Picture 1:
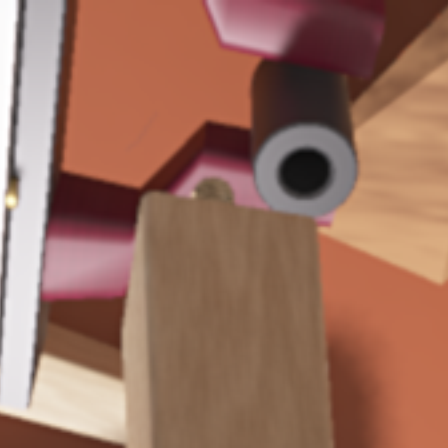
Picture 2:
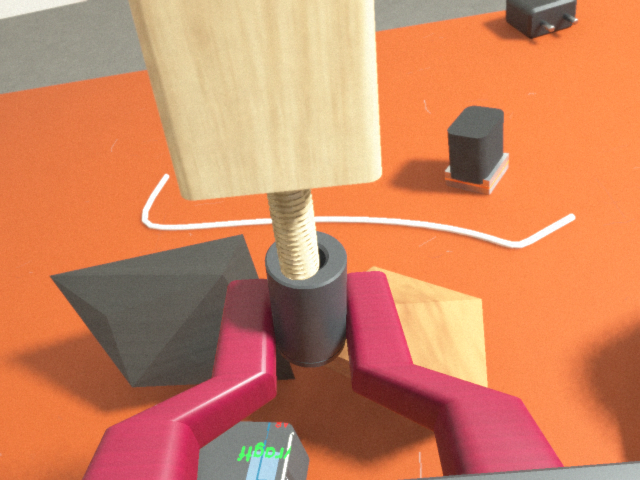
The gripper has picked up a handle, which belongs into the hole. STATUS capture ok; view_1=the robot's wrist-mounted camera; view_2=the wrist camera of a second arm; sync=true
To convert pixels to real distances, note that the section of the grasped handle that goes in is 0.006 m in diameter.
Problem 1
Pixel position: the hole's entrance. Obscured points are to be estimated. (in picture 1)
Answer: (305, 173)
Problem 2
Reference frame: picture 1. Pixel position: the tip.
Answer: (212, 195)
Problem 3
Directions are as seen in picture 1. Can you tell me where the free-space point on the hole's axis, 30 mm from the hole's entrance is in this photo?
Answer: (316, 293)
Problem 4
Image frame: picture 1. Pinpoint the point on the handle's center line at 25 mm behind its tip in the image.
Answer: (218, 293)
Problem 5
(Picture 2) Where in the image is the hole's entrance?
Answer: (305, 256)
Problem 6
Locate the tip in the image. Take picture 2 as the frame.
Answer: (300, 266)
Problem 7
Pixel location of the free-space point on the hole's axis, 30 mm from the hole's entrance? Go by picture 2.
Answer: (296, 111)
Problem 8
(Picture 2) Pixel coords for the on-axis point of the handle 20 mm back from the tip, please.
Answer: (283, 154)
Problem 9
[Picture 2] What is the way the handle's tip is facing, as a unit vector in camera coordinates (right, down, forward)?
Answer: [0.08, 0.73, 0.68]
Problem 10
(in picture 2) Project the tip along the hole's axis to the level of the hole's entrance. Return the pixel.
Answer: (303, 315)
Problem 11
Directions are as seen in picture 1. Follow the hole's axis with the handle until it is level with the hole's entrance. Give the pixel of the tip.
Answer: (212, 151)
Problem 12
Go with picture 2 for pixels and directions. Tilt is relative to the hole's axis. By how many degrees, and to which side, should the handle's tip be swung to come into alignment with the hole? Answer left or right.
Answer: 3 degrees, left
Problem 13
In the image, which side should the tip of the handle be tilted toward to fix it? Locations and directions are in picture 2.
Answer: Left
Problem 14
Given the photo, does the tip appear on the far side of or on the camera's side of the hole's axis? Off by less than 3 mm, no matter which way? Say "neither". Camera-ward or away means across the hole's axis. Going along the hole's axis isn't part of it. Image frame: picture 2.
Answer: camera's side
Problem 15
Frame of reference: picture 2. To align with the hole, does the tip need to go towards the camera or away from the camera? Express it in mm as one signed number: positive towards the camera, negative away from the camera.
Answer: -13.8
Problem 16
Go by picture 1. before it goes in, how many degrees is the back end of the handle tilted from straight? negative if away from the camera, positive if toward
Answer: +3°
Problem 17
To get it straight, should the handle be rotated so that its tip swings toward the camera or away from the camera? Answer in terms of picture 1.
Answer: Toward the camera
